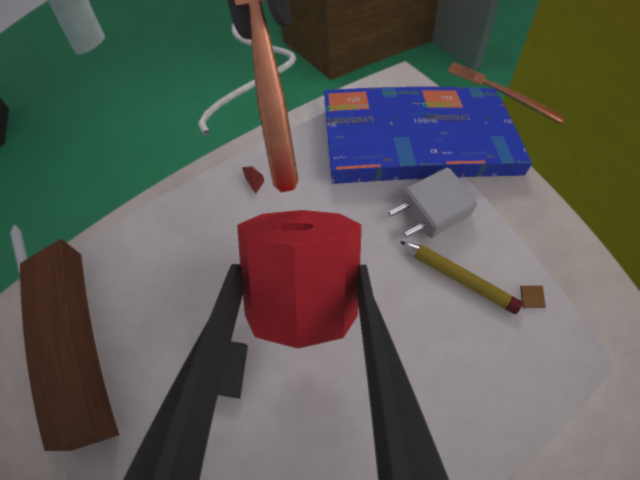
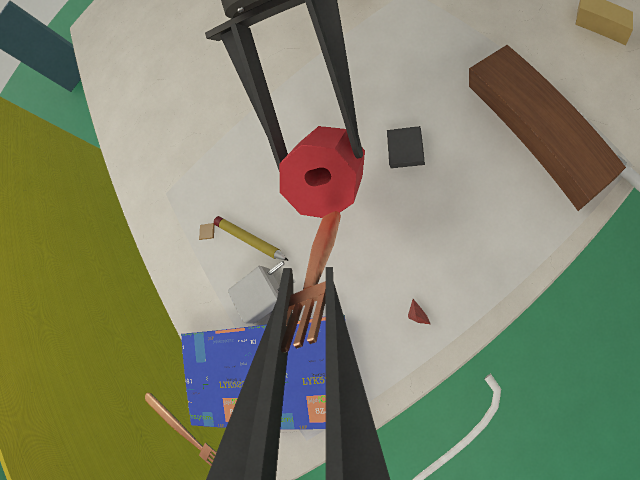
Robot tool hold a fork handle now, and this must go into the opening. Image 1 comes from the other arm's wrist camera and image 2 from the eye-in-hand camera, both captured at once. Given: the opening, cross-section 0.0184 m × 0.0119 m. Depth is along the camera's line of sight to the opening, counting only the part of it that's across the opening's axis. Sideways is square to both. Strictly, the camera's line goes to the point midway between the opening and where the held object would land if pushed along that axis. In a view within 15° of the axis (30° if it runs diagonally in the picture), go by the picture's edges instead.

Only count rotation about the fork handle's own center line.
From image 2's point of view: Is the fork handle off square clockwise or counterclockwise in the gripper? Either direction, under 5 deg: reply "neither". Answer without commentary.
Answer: Counterclockwise
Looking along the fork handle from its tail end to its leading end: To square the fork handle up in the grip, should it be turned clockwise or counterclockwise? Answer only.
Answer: Clockwise
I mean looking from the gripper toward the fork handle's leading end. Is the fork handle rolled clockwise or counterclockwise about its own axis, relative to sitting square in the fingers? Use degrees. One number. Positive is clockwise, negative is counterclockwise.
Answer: -27
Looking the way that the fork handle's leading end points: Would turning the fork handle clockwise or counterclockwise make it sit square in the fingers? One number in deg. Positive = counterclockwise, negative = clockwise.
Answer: -27
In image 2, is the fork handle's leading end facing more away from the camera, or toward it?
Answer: Away
